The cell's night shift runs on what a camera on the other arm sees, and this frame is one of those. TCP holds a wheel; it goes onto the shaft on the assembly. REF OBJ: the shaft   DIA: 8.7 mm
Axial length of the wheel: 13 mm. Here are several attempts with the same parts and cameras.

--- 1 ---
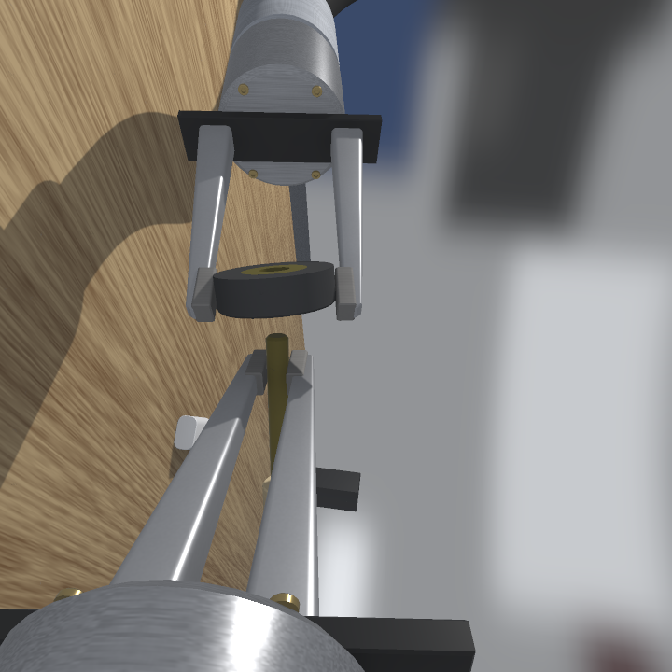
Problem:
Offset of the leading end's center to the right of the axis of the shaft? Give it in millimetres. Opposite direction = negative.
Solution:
+0.6
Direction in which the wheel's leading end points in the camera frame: [0.07, 0.96, 0.26]

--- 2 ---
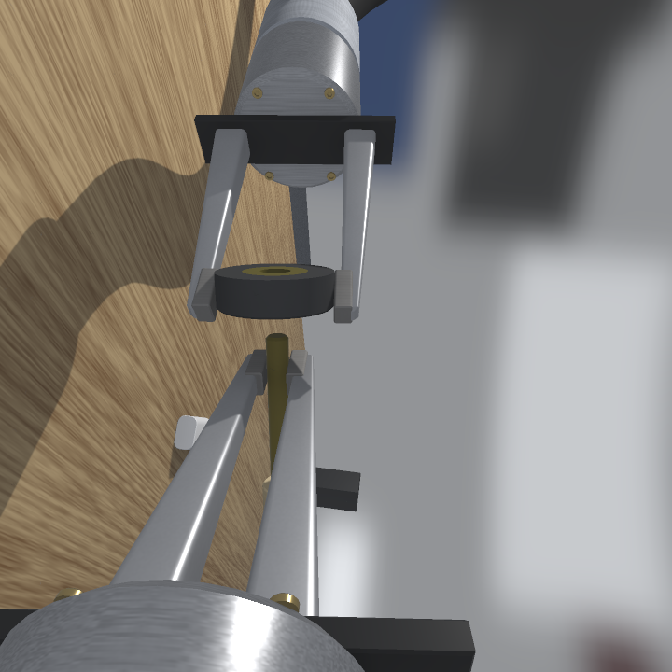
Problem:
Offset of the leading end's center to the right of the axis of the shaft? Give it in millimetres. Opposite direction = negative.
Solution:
0.0
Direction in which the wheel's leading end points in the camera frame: [-0.01, 0.96, 0.27]

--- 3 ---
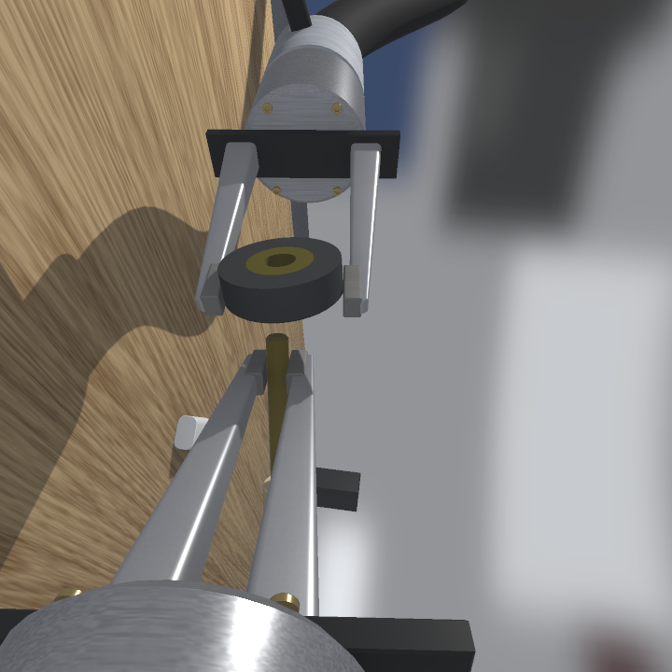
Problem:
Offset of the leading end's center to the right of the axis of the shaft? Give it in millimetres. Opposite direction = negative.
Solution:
+3.3
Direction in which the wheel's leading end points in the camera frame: [0.07, 0.84, 0.54]

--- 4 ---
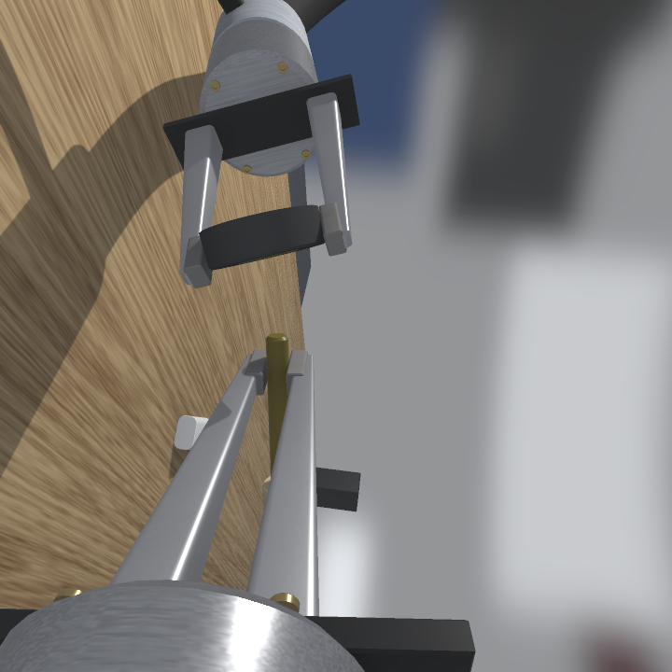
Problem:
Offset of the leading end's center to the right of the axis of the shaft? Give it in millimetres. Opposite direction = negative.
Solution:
-2.2
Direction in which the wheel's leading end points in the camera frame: [0.23, 0.96, 0.16]
